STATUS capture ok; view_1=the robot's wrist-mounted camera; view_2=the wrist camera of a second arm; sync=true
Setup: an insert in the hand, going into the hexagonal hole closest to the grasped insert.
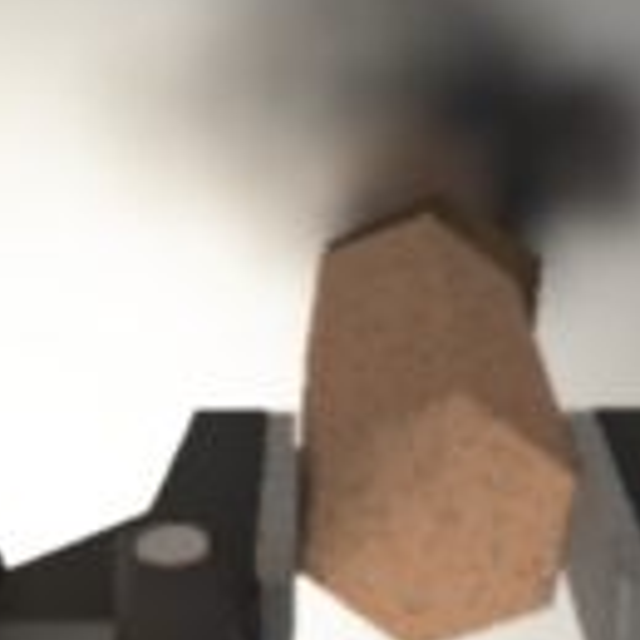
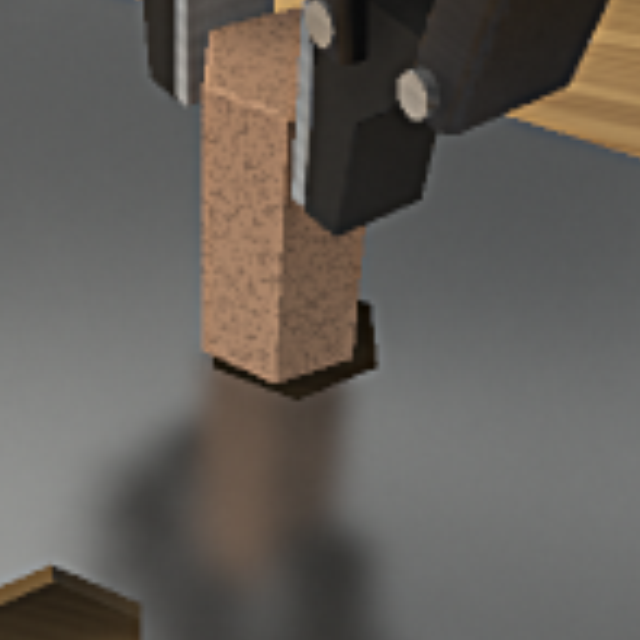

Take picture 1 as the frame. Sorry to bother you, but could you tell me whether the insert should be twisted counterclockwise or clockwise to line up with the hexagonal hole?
Counterclockwise
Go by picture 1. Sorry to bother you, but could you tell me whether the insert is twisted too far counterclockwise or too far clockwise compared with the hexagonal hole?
Clockwise
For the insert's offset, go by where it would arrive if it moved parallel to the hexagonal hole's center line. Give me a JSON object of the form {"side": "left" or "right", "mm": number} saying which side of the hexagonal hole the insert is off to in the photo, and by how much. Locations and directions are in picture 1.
{"side": "left", "mm": 2.2}
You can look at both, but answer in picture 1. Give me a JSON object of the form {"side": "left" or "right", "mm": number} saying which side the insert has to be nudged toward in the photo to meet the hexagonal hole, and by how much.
{"side": "right", "mm": 2.2}
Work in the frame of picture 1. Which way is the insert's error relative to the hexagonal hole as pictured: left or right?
Left
